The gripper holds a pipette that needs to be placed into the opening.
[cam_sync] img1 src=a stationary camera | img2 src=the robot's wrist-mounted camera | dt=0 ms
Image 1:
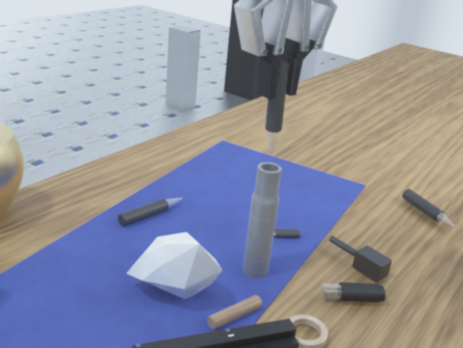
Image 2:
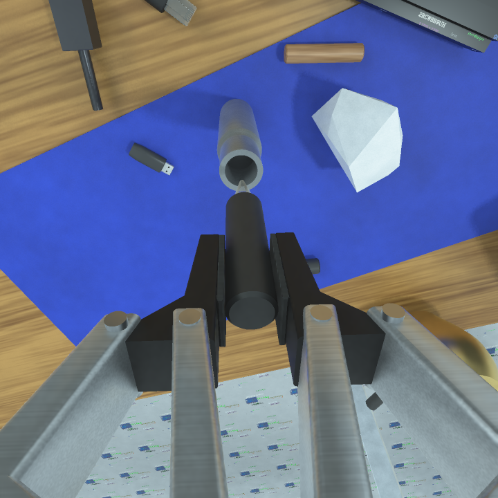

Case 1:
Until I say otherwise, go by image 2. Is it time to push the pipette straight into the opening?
No. Tilt the pipette's rear end 3 degrees to the near side, pivoting on its leading end. Then guide it straight in.
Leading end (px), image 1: (270, 155)
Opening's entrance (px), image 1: (269, 167)
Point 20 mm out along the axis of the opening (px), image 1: (272, 145)
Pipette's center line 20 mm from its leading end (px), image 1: (273, 132)
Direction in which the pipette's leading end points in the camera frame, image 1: [-0.07, 0.91, 0.41]
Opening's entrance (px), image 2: (241, 171)
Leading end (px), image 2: (241, 182)
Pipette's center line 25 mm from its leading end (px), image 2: (244, 211)
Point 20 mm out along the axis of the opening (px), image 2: (242, 189)
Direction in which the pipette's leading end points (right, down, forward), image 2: [-0.03, -0.57, 0.82]
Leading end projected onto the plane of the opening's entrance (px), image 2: (241, 172)
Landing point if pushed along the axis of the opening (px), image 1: (269, 167)
